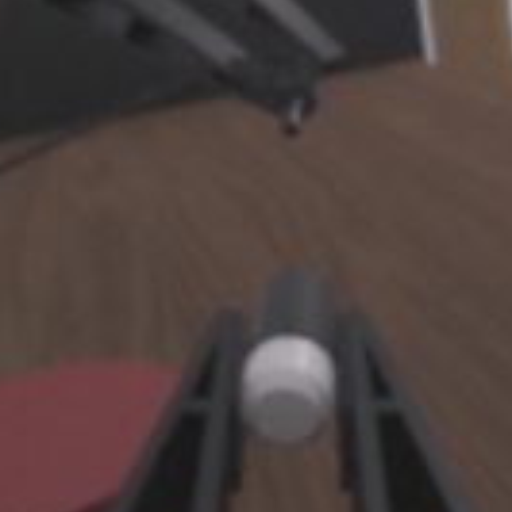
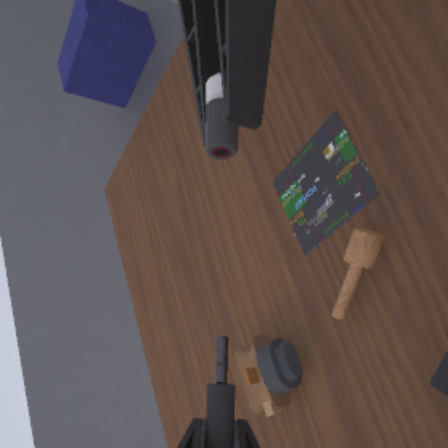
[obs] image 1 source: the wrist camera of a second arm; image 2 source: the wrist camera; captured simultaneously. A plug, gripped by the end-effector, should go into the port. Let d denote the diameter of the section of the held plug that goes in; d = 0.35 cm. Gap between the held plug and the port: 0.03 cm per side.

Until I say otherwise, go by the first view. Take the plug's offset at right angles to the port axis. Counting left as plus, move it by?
-5.7 mm
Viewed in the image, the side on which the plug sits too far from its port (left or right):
Left
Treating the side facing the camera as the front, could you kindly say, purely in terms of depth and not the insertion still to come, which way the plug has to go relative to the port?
Toward the back
